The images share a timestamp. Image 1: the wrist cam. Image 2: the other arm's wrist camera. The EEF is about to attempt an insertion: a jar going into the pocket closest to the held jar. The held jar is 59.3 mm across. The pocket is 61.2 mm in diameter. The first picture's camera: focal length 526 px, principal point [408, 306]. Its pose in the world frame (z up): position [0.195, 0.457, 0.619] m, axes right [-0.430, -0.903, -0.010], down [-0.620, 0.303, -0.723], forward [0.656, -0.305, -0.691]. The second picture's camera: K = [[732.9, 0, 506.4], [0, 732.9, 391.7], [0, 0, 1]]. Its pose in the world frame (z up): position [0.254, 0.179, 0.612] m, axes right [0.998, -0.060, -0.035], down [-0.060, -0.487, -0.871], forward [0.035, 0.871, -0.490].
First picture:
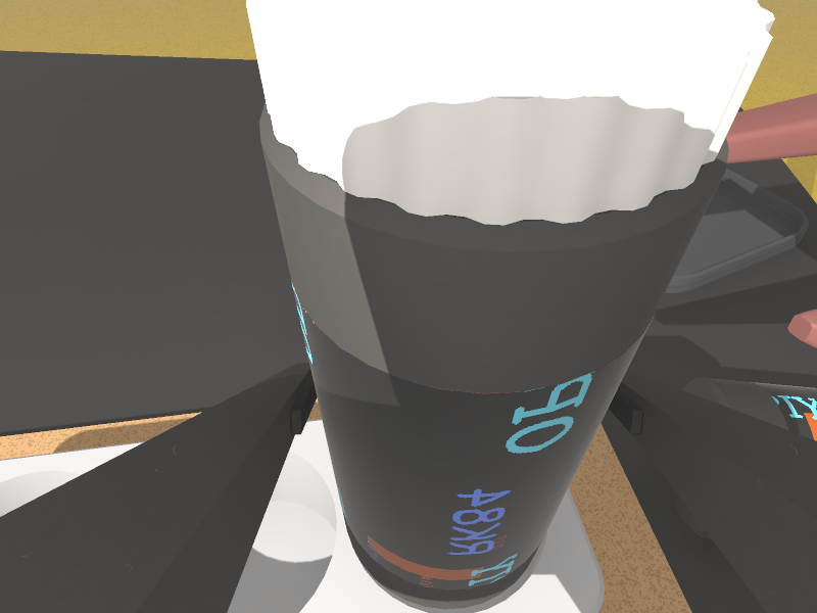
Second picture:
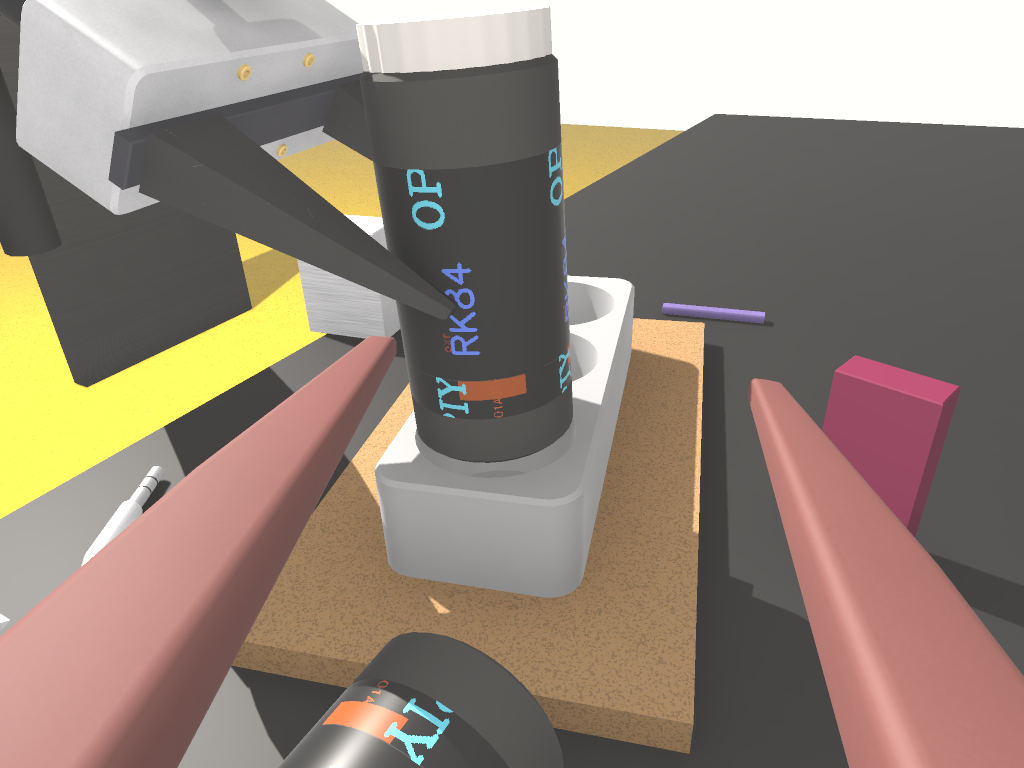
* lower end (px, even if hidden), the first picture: [442, 501]
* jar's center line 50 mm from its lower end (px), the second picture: [482, 298]
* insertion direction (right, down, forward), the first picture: [0.01, 0.72, 0.69]
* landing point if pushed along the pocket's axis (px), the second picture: [495, 428]
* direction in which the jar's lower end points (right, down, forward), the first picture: [0.00, 0.69, 0.72]
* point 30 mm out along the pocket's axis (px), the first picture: [450, 452]
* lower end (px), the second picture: [495, 421]
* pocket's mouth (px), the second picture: [495, 430]
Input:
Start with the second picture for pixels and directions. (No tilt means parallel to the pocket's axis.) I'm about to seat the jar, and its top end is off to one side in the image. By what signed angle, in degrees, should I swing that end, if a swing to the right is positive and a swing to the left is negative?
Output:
2.6°
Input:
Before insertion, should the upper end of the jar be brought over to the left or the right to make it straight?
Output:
right
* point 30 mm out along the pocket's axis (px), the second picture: [491, 359]
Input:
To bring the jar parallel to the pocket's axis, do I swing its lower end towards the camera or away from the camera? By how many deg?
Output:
away, 0.6°
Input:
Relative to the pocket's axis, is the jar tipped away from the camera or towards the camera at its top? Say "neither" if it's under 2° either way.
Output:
neither
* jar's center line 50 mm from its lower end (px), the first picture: [452, 411]
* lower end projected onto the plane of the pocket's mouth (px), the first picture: [442, 506]
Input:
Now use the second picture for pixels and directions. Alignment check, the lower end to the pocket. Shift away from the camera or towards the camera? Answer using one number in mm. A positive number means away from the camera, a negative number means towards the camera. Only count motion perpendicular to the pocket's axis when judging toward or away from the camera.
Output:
-1
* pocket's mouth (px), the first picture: [446, 504]
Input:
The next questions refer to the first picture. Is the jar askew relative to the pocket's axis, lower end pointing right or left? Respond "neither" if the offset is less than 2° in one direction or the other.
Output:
neither
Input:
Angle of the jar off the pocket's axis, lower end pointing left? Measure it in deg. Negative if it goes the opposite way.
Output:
0.9
